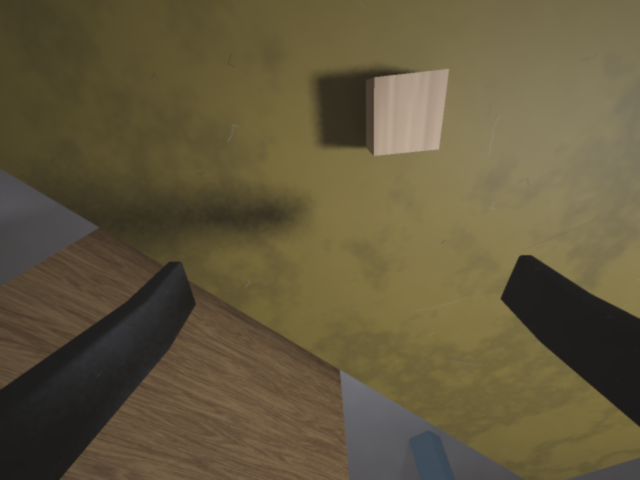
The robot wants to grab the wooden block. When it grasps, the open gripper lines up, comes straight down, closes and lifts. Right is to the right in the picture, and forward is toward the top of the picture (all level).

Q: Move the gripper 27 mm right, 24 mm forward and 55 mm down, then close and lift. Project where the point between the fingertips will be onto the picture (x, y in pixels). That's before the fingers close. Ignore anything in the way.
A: (396, 170)

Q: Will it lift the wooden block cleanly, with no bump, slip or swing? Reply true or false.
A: false

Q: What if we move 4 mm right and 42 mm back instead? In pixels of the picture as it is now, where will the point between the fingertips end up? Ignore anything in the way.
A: (354, 359)

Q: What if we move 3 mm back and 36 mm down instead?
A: (340, 237)

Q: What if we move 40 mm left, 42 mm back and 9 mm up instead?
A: (243, 382)

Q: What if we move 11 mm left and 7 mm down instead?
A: (317, 269)

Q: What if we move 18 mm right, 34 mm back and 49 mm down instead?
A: (367, 274)

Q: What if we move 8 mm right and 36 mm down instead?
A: (358, 232)

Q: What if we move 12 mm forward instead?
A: (351, 250)

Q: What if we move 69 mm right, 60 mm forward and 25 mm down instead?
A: (574, 76)
